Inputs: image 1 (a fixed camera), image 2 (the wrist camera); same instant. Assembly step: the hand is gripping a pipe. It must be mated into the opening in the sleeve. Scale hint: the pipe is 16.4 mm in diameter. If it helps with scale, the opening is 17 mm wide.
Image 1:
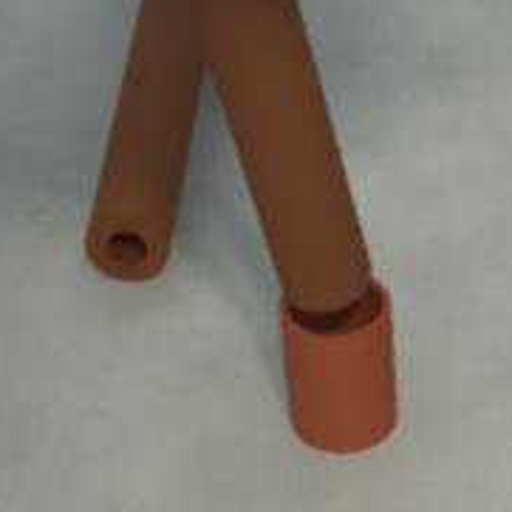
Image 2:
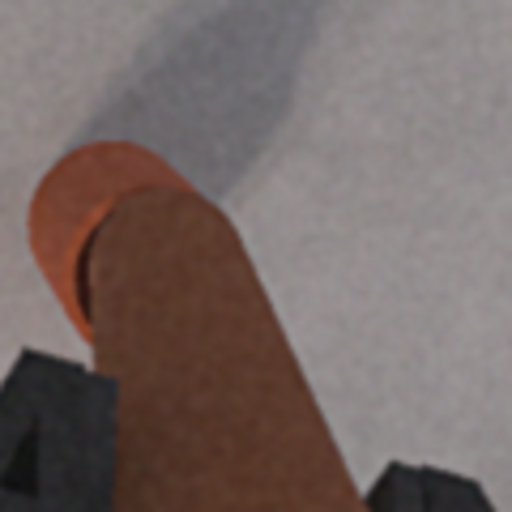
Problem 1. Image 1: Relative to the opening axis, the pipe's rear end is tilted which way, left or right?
Left

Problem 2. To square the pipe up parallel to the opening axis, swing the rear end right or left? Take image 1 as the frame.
Right

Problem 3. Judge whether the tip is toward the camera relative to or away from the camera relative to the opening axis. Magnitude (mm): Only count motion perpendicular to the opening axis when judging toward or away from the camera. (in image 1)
2.0 mm away

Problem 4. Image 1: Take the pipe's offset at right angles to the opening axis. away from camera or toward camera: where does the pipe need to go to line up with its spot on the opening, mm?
toward camera, 2.0 mm

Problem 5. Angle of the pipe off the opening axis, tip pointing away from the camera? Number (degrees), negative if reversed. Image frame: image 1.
4

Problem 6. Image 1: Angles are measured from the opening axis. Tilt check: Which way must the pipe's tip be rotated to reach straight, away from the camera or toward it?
The tip must be rotated 4° toward the camera.
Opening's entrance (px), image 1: (335, 304)
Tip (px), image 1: (326, 278)
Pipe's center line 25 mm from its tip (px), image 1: (294, 169)
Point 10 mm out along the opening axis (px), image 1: (331, 258)
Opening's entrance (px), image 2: (152, 276)
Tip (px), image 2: (168, 265)
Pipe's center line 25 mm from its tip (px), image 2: (178, 311)
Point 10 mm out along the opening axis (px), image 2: (170, 299)
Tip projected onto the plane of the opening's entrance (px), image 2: (160, 256)
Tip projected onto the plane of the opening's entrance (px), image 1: (328, 297)
